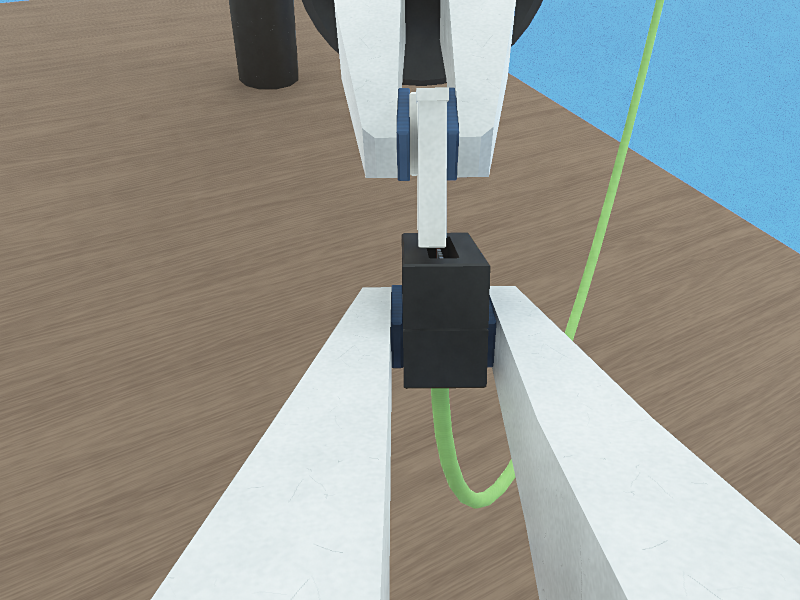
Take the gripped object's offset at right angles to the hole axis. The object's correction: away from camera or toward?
Away from the camera.
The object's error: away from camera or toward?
Toward the camera.
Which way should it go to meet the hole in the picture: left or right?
Right
